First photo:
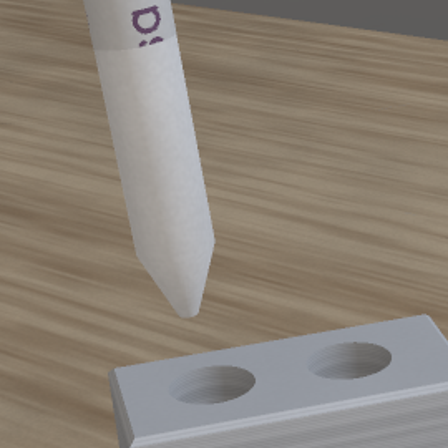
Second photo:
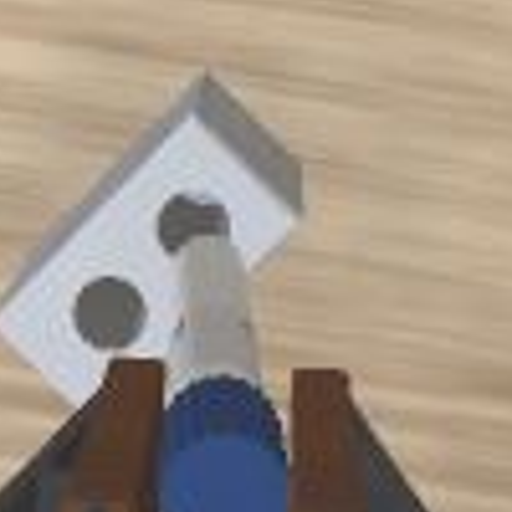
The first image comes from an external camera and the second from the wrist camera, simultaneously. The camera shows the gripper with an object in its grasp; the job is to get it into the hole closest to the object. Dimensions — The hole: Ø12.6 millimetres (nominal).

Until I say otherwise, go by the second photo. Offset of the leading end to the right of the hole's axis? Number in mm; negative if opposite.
3

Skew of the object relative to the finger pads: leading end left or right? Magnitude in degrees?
left, 5°
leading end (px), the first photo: (188, 314)
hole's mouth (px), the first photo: (211, 384)
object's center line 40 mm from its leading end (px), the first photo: (134, 36)
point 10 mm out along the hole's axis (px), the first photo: (203, 321)
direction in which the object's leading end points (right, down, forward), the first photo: [0.15, 0.90, 0.40]
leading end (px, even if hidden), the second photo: (206, 249)
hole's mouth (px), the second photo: (193, 228)
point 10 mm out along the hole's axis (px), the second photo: (189, 247)
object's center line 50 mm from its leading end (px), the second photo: (216, 379)
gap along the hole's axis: 11 mm
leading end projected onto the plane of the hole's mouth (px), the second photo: (209, 229)
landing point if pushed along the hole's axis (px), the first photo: (197, 380)

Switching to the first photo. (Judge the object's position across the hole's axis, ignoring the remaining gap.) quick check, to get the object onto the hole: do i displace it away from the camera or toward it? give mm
toward the camera, 2 mm
